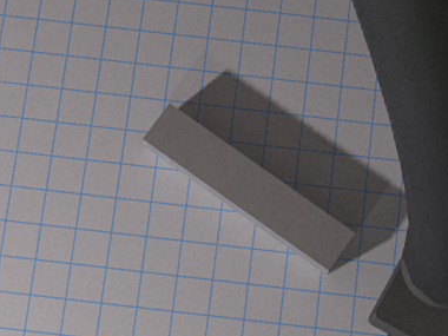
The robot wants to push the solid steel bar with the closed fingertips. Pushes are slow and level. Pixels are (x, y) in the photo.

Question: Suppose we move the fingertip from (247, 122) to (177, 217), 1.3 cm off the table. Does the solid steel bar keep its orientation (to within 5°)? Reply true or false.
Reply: false
